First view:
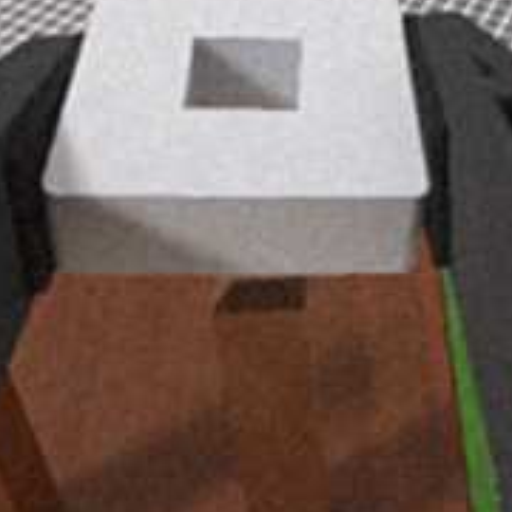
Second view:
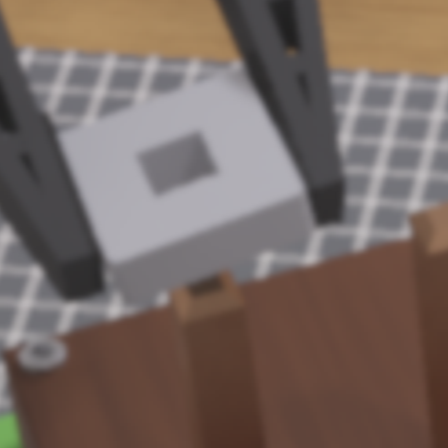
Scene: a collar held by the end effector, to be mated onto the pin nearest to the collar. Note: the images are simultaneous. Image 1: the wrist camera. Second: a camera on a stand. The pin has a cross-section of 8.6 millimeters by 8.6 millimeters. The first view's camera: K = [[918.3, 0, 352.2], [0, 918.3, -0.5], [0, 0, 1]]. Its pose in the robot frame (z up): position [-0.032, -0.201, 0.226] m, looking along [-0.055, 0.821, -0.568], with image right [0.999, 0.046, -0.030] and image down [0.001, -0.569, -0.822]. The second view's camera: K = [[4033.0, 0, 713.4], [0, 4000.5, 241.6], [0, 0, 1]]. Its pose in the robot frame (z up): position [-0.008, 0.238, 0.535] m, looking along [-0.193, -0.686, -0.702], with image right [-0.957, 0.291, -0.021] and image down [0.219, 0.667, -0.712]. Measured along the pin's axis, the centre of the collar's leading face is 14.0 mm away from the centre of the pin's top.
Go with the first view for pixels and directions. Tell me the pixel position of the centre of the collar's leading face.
(245, 148)
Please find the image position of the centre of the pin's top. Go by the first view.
(258, 259)
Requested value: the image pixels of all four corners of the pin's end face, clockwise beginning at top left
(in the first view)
(235, 240), (285, 238), (283, 278), (231, 281)
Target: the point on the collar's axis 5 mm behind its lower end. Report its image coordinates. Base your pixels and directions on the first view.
(245, 104)
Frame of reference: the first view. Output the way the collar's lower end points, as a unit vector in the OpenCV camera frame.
[-0.07, 0.82, 0.57]
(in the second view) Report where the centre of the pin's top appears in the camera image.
(203, 282)
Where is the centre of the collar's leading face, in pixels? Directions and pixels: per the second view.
(191, 208)
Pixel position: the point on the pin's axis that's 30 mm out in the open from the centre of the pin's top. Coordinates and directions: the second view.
(177, 118)
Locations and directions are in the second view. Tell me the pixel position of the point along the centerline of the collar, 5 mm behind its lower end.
(183, 181)
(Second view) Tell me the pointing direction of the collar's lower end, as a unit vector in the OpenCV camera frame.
[0.12, 0.68, 0.72]
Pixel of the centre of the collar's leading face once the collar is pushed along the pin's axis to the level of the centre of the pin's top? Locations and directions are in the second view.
(203, 283)
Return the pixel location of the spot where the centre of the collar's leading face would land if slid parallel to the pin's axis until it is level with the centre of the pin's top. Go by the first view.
(259, 258)
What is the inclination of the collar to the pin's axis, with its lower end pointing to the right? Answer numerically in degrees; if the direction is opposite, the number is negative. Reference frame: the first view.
-6
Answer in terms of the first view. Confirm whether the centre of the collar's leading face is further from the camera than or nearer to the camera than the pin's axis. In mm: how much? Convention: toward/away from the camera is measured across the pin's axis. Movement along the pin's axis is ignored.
further, 0.1 mm
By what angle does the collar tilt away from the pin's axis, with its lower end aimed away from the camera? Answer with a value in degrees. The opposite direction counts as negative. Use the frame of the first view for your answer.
1
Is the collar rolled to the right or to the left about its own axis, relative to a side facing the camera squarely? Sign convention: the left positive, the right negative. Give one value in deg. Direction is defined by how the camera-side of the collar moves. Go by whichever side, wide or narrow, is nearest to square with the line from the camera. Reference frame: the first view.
2
